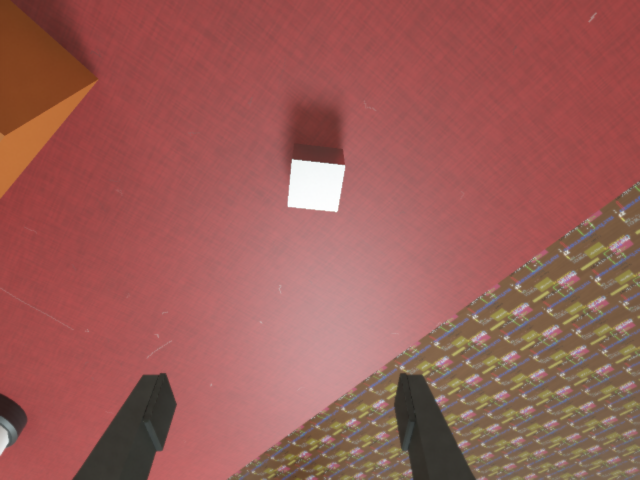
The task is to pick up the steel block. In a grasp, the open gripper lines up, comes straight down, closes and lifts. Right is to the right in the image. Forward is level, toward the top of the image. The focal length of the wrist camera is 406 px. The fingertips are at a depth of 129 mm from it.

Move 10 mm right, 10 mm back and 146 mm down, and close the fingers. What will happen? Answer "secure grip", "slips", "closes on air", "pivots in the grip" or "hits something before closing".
secure grip
